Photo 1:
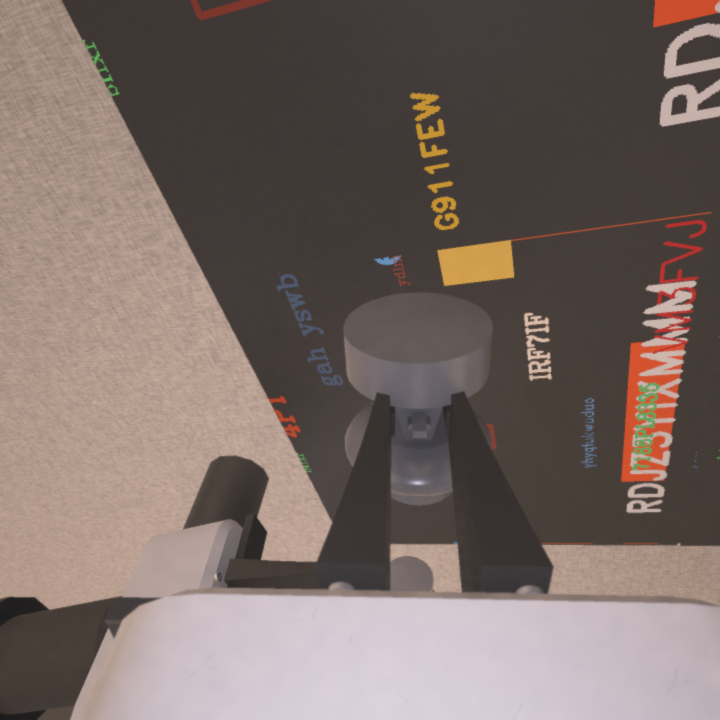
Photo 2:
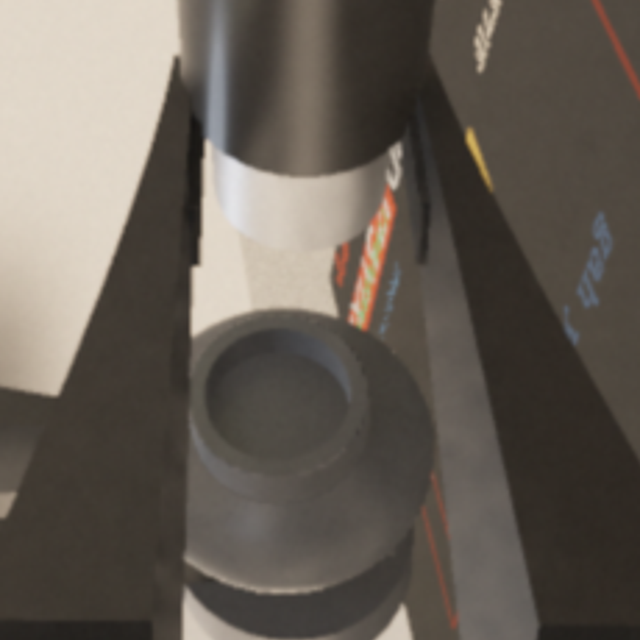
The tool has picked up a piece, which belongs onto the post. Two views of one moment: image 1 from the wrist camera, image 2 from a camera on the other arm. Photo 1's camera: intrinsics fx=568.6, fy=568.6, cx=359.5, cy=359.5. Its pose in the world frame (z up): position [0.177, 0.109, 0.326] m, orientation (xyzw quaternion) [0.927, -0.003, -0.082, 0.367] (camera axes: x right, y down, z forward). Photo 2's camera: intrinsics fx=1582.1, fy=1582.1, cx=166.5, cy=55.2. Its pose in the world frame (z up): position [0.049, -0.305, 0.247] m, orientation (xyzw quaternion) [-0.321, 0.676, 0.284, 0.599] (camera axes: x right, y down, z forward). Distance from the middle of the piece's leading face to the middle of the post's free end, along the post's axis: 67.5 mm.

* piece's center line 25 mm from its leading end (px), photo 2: [283, 459]
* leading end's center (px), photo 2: [276, 392]
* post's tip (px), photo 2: [299, 177]
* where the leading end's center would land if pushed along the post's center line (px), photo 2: [278, 154]
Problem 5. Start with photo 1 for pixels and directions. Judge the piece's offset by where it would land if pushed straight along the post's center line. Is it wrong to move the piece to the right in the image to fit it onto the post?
Yes
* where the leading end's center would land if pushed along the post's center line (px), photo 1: [416, 582]
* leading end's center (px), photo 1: [417, 476]
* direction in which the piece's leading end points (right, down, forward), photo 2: [-0.10, -0.64, -0.76]
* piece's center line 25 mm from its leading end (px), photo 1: [417, 424]
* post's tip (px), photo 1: [408, 577]
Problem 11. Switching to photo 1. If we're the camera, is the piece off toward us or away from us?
toward us
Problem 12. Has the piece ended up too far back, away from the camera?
No
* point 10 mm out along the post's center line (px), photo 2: [298, 219]
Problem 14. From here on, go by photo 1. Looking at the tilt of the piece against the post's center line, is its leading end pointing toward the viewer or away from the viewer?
toward
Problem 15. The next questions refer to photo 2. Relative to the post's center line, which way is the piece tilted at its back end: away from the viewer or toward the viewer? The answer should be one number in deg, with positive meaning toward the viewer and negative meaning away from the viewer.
0
